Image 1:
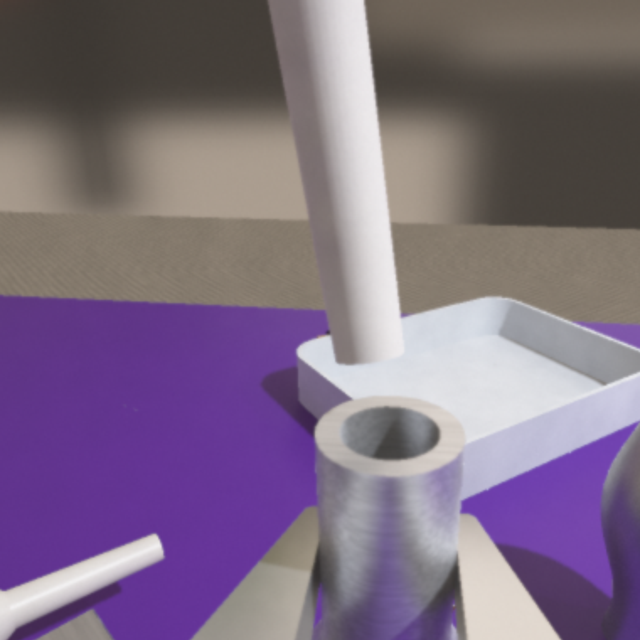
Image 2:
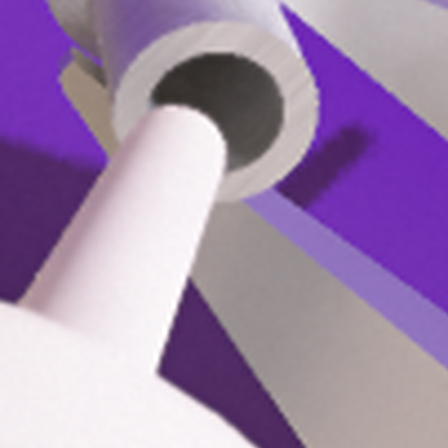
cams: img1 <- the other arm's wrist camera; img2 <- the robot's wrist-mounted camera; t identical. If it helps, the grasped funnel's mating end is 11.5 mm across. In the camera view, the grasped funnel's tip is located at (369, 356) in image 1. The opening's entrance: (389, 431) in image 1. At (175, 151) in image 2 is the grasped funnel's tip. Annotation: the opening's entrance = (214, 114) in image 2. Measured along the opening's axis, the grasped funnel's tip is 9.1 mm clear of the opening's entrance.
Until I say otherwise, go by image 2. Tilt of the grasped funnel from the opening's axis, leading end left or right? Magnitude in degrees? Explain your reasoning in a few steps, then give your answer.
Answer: Leading end at (175, 151)
30 mm back along its center line: (104, 299)
If it were straight, that would be at (216, 316)
The difference has a component of 103.5 px left
At about 13.09 px/mm, that's 103.5 / 13.09 = 7.9 mm
Its back end leans asin(7.9 / 30) = 15° that way, so its leading end points right
Final answer: Right, 15 degrees
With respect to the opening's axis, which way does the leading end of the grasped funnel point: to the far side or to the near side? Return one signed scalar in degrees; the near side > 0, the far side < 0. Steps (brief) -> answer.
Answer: Leading end at (175, 151)
30 mm back along its center line: (104, 299)
If it were straight, that would be at (216, 316)
The difference has a component of 33.6 px to the near side
At about 11.17 px/mm, that's 33.6 / 11.17 = 3.0 mm
Its back end leans asin(3.0 / 30) = 6° that way, so its leading end points to the far side
Final answer: -6
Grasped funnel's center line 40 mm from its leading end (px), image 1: (321, 38)
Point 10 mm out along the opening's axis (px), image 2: (228, 157)
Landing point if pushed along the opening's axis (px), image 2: (165, 112)
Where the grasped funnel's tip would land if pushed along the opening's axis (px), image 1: (369, 415)
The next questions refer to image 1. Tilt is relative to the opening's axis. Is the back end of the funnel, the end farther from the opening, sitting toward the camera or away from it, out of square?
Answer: Away from it
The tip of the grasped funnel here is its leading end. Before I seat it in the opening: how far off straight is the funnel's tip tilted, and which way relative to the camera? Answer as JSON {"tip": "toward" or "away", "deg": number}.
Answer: {"tip": "toward", "deg": 14}
